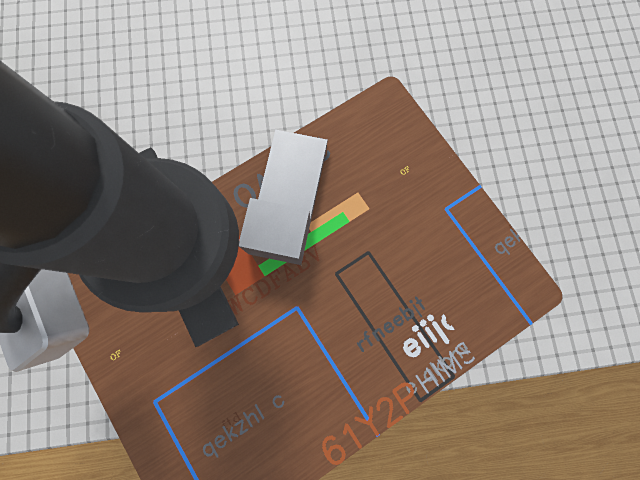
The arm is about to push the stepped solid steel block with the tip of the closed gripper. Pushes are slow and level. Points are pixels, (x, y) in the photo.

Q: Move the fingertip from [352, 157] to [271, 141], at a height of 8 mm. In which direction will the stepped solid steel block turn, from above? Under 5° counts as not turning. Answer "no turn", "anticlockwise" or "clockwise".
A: anticlockwise
